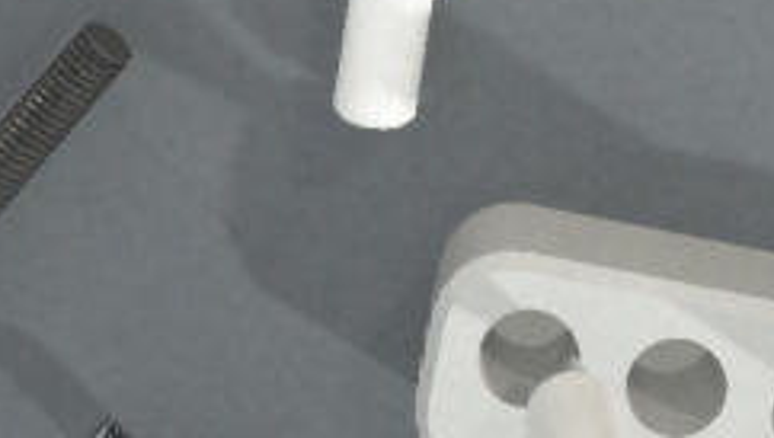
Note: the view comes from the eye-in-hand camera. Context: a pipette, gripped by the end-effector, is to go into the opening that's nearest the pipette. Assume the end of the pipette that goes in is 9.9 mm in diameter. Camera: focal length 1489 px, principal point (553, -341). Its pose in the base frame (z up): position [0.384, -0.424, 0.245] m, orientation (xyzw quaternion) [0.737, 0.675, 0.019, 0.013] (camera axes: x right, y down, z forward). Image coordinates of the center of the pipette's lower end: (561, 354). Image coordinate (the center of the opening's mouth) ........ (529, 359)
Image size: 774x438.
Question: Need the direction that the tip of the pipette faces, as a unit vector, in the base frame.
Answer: [0.06, -0.07, -1.00]
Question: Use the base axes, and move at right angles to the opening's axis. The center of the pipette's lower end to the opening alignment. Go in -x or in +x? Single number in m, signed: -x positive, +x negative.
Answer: -0.0003
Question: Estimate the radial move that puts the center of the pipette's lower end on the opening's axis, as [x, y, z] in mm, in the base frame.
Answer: [0.3, -4.1, 0.0]
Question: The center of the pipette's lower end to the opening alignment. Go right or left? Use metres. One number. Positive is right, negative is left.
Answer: -0.0040
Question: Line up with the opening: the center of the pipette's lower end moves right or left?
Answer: Left
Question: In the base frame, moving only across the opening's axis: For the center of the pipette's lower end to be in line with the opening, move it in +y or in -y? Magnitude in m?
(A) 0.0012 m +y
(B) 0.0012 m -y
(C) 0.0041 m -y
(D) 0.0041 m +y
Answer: C
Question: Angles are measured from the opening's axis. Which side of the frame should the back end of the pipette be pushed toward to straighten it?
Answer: Left
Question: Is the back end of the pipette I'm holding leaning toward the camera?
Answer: Yes.
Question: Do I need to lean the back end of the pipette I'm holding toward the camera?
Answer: No.
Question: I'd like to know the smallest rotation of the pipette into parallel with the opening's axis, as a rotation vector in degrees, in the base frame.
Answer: [4, 3, 0]
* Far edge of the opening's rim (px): (529, 408)
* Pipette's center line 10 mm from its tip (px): (567, 392)
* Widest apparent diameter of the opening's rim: 102 px
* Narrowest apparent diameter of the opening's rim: 99 px
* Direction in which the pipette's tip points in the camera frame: [-0.07, 0.02, 1.00]
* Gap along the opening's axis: 0.0002 m
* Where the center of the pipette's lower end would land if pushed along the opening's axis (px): (561, 353)
